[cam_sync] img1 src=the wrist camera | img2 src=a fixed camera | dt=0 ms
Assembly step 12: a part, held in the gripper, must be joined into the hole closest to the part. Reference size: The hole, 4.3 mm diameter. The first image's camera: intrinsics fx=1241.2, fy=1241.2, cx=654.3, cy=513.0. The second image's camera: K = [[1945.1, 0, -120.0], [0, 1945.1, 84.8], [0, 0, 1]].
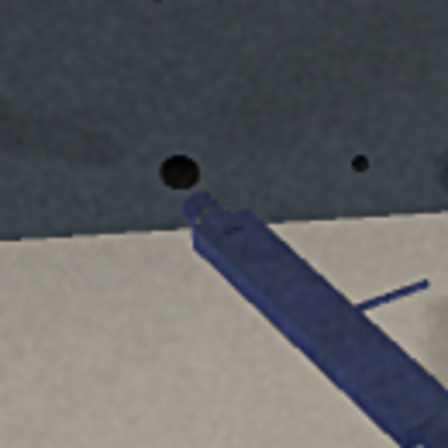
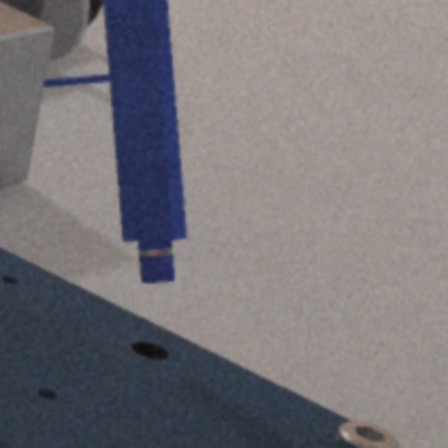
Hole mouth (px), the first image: (180, 172)
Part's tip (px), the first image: (197, 206)
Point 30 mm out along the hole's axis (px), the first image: (213, 324)
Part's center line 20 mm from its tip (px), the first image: (304, 306)
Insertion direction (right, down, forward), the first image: [-0.36, -0.66, 0.66]
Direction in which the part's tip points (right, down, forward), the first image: [-0.69, -0.60, 0.41]
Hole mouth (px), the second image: (149, 350)
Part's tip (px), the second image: (158, 281)
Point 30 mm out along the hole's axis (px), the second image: (214, 100)
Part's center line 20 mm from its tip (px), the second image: (143, 101)
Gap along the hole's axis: 8 mm
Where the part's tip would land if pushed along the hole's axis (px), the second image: (141, 347)
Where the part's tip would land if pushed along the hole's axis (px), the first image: (189, 169)

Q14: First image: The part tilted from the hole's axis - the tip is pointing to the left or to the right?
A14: Left

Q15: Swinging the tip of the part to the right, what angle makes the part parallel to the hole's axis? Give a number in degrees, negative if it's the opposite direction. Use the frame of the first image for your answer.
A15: 23

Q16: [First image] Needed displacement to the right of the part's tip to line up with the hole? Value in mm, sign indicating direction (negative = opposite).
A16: -1

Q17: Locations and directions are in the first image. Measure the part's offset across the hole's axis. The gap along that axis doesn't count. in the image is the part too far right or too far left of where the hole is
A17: too far right

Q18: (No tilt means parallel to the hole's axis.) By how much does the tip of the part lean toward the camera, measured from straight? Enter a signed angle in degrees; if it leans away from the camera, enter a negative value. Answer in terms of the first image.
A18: 7°

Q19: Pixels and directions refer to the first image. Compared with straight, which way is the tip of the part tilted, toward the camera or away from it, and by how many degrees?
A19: Toward the camera, 7°

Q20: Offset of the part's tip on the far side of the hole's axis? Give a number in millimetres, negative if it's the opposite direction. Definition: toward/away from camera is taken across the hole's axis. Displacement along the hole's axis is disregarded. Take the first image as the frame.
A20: 0

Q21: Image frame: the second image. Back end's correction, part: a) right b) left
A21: a

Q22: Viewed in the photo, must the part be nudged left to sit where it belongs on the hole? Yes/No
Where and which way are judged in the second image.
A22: No
